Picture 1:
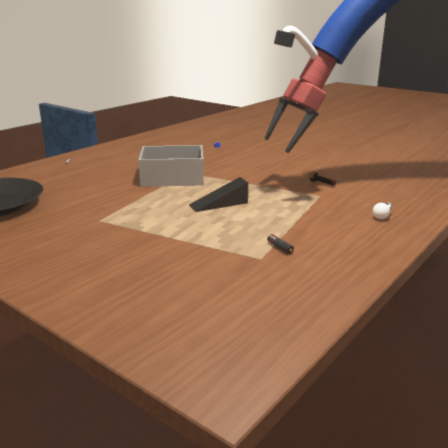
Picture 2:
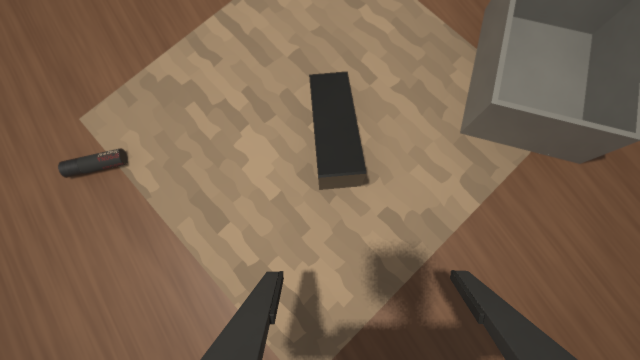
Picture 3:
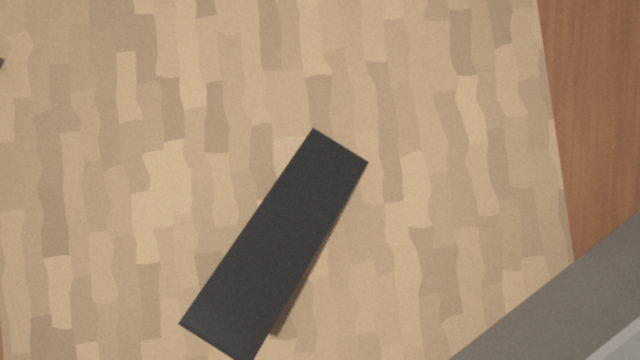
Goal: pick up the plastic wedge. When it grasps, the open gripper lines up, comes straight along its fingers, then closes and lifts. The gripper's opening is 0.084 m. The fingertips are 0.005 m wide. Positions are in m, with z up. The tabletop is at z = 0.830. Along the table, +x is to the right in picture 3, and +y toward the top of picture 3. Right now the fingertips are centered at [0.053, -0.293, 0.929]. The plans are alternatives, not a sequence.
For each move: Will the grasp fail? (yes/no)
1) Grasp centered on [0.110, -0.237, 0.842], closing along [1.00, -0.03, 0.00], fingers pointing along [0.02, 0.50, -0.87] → yes
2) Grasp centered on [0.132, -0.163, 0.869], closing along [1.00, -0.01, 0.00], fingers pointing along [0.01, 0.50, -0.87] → yes
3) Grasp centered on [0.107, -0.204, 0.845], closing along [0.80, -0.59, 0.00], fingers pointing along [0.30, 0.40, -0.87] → no
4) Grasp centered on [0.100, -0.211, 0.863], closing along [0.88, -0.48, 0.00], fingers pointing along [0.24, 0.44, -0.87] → yes
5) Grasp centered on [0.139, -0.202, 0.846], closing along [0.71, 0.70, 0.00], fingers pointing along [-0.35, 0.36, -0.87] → yes
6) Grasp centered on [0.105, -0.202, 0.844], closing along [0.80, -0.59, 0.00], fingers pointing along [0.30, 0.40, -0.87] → no
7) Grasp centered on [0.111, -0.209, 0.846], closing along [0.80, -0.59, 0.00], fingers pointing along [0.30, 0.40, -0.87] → no
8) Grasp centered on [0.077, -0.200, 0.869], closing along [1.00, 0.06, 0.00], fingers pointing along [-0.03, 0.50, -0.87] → yes
